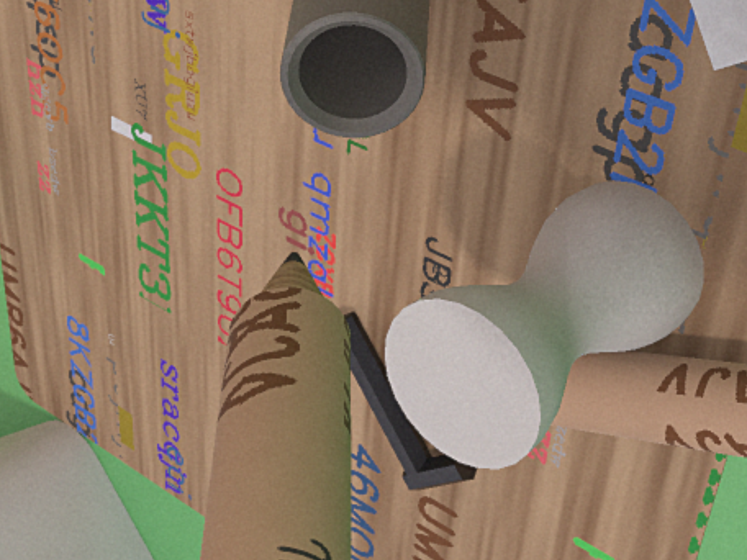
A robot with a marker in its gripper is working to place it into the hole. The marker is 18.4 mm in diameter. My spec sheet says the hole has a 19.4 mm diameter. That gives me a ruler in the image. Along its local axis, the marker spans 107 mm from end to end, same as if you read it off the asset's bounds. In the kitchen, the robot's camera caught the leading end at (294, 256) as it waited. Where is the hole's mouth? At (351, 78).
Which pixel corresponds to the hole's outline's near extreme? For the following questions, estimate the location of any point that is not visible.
(359, 31)
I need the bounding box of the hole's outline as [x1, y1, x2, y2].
[297, 30, 406, 124]
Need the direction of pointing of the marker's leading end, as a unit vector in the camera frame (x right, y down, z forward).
[0.05, -0.58, 0.81]
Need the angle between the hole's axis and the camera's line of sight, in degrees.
33
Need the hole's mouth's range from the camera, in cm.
25.1 cm
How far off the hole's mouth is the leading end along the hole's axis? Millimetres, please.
37.4 mm
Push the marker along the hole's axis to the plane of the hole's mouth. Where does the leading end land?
(314, 125)
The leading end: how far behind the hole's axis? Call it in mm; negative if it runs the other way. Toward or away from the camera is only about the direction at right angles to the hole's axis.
11.0
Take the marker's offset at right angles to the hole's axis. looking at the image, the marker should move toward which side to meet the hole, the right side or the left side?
the right side
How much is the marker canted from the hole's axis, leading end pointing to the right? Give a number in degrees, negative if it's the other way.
-3
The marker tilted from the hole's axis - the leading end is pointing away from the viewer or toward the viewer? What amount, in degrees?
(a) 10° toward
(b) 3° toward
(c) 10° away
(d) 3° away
c
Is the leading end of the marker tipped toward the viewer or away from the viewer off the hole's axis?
away
